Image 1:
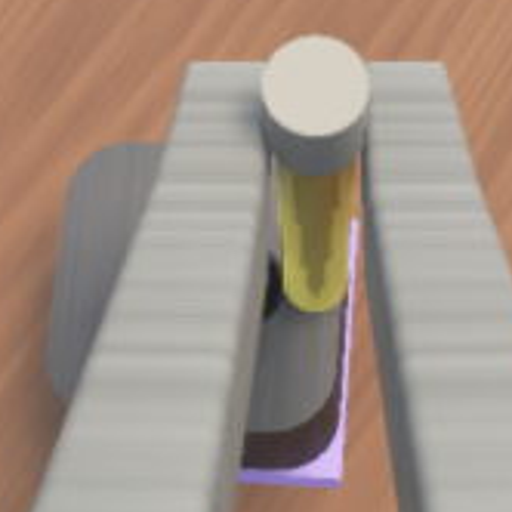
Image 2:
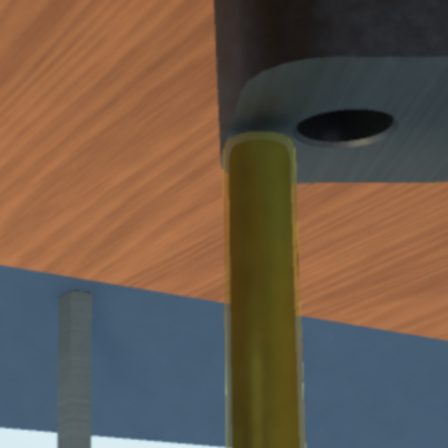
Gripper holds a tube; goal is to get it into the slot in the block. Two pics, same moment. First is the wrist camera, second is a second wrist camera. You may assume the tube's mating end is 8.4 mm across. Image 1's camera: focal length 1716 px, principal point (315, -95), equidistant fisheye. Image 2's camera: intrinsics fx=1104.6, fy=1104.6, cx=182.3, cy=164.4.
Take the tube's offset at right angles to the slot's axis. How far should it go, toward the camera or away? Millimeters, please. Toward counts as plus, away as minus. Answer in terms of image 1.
-2 mm

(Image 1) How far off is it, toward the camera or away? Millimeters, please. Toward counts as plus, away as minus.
+2 mm

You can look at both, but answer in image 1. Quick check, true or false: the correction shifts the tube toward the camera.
False

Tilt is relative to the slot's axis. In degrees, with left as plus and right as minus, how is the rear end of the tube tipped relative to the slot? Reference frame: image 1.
-2°

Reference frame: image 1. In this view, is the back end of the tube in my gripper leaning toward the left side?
No

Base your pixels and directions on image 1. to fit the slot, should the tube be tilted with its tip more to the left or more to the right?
right

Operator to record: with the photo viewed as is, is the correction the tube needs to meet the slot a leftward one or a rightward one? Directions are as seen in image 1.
Leftward
